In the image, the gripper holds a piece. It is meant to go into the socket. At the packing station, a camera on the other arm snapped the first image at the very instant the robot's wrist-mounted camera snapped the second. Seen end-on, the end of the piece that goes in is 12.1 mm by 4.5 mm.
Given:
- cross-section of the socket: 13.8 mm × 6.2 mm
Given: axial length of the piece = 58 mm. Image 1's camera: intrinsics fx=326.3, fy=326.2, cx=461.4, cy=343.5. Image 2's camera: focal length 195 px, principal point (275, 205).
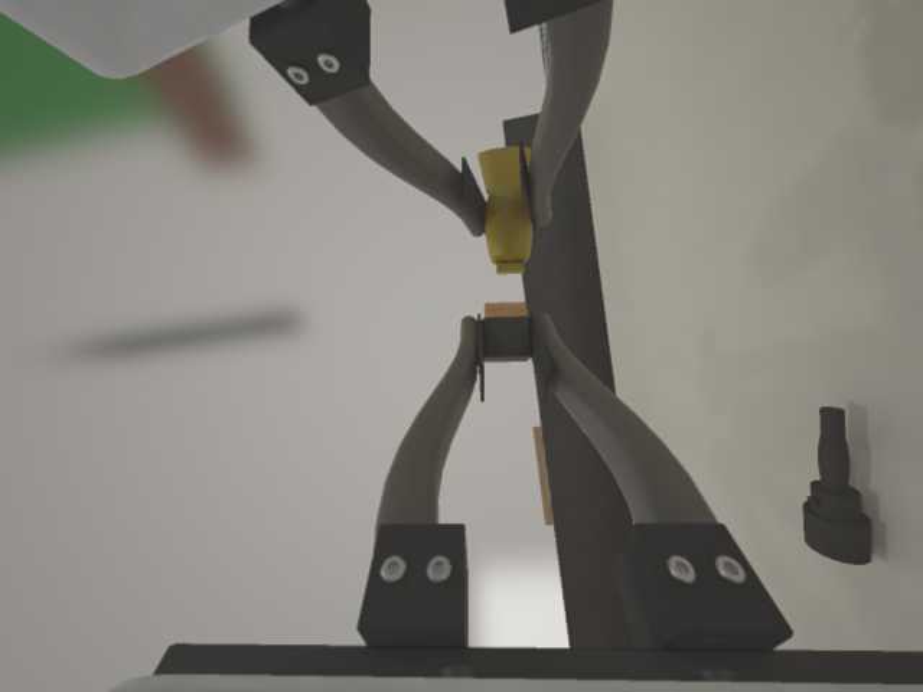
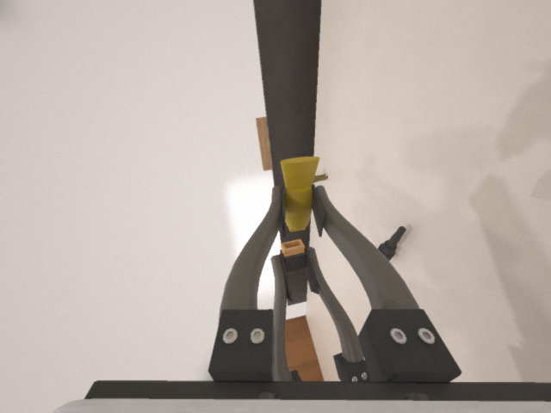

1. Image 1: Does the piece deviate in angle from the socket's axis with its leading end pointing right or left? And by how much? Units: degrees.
1 degree left
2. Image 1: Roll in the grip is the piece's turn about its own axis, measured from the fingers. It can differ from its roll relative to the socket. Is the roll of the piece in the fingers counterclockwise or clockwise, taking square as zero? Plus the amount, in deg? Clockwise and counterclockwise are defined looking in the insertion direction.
14 degrees counterclockwise
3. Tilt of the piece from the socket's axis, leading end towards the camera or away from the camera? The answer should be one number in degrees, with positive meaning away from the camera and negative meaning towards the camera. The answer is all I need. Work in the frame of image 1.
7
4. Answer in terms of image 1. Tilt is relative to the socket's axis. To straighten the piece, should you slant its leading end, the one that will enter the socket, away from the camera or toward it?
toward
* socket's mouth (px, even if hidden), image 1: (504, 306)
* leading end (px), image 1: (510, 272)
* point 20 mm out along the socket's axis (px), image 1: (502, 264)
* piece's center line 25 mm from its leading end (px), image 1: (508, 219)
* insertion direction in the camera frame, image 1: [0.01, 0.97, -0.24]
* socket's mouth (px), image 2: (292, 244)
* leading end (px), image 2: (296, 229)
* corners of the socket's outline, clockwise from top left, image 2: (283, 243), (299, 240), (301, 244), (285, 248)
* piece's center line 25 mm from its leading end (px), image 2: (298, 203)
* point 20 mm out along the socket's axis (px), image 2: (292, 224)
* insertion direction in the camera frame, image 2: [0.05, 0.88, 0.46]
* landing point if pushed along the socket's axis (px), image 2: (296, 244)
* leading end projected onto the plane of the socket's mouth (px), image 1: (512, 304)
